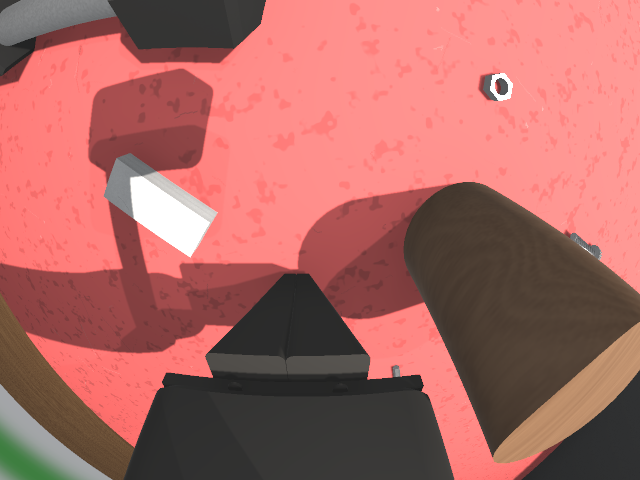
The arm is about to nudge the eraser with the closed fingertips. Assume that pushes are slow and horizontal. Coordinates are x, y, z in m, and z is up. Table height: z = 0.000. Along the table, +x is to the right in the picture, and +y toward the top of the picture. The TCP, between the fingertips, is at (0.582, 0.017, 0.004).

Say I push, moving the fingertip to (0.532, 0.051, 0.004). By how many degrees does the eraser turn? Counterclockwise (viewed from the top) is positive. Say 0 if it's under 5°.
0
